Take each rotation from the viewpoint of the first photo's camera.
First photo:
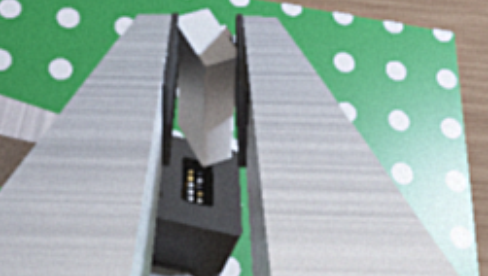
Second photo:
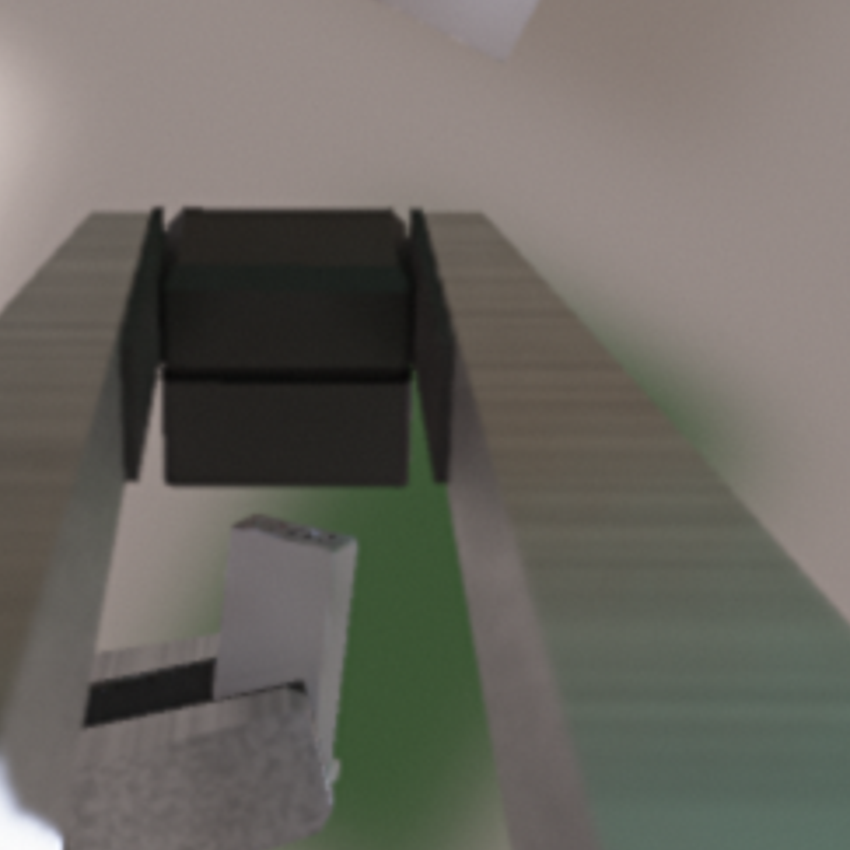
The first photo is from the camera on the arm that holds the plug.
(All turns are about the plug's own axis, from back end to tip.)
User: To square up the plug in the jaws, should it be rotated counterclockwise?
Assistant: No
